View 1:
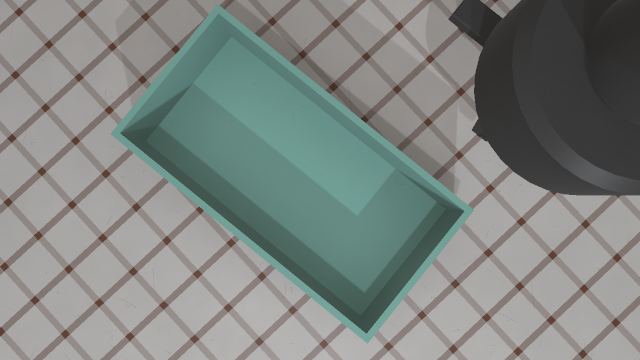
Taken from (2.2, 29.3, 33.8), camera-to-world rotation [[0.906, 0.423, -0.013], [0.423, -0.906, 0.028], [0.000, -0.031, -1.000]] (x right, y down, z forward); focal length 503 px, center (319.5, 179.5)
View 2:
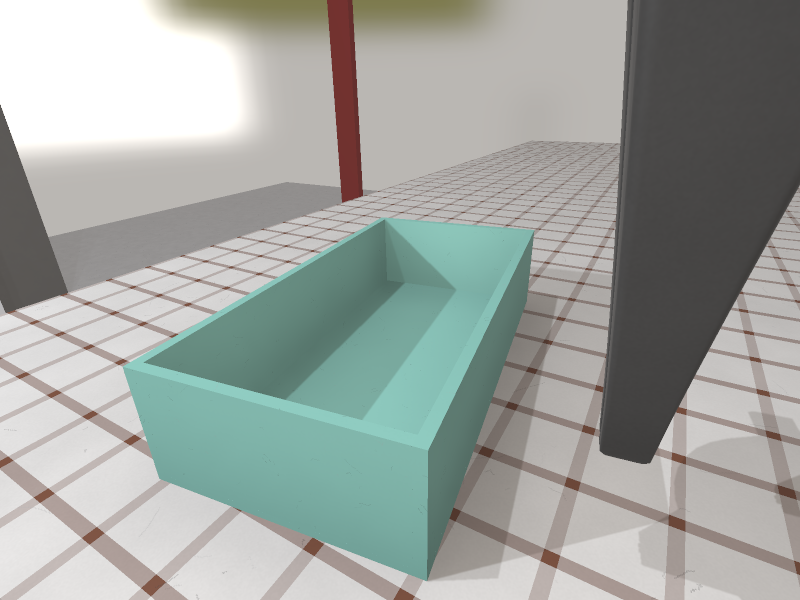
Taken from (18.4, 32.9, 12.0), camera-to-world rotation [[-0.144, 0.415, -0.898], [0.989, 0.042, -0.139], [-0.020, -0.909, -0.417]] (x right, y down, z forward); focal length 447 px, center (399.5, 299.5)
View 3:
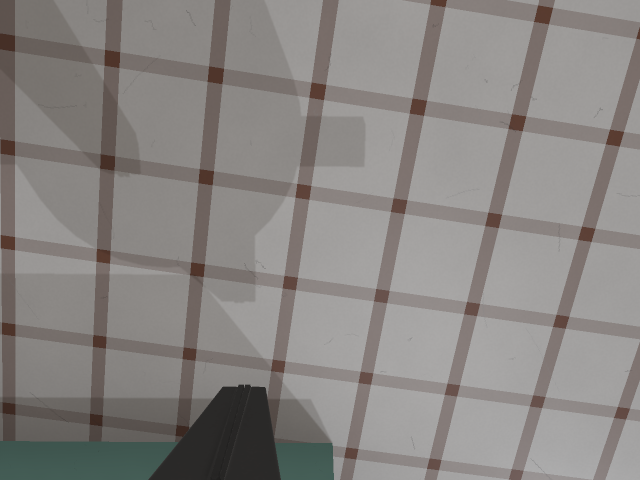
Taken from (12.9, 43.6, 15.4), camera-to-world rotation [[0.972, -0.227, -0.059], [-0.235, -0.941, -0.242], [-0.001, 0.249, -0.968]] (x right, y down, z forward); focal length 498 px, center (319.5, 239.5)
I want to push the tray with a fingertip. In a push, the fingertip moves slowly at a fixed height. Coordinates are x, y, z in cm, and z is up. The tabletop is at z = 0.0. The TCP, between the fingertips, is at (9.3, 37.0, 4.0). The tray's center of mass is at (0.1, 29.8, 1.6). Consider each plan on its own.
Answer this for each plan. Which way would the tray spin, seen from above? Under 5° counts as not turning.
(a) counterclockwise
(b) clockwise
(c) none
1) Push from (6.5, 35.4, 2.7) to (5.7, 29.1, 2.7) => b
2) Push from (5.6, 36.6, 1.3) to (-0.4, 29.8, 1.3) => c
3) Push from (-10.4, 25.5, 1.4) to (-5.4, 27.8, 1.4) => b
